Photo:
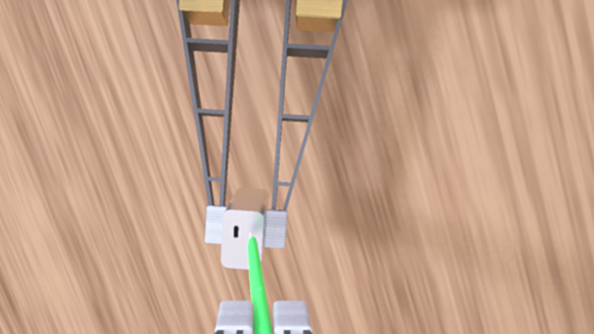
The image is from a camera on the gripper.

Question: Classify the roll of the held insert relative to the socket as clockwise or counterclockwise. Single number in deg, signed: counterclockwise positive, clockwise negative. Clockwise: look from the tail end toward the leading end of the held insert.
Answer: +3
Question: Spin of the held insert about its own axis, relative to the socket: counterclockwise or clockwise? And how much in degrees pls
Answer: Counterclockwise, 3°
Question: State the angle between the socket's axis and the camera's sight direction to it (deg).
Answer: 18°
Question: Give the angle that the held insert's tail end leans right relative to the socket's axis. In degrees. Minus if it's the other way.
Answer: +8
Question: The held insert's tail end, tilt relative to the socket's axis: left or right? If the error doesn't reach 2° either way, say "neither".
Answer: Right
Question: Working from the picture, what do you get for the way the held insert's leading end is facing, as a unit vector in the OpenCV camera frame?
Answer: [-0.06, -0.32, 0.95]
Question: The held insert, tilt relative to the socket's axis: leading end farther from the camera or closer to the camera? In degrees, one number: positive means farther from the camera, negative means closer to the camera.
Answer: -1
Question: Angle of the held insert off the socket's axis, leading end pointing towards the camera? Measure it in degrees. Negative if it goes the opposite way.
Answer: +1
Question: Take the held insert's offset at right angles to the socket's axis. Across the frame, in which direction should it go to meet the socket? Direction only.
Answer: left
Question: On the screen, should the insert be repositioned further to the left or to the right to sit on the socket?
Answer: It should be repositioned further to the left.
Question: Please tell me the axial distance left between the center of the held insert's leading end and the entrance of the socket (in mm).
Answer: 5.0 mm
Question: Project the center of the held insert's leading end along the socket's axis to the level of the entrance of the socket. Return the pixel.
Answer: (252, 232)
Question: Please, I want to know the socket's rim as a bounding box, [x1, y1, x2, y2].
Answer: [233, 225, 238, 237]
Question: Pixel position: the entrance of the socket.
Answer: (236, 231)
